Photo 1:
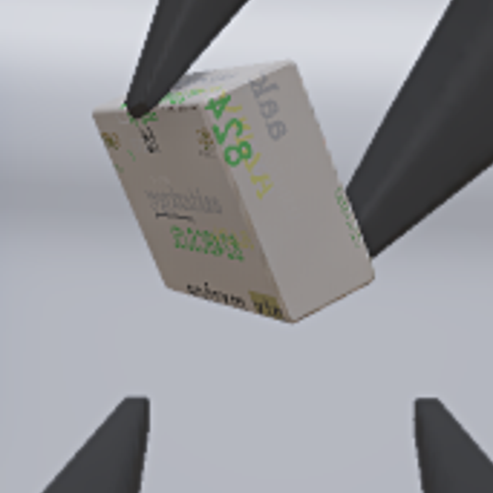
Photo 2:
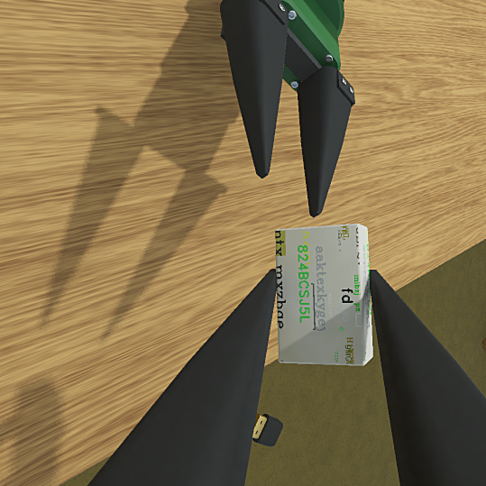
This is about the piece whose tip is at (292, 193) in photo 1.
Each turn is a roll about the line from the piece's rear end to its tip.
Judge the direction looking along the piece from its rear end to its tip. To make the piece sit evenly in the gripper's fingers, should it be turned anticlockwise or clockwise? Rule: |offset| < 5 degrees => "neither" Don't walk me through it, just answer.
Clockwise
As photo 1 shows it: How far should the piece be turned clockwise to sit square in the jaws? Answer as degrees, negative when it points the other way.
-18
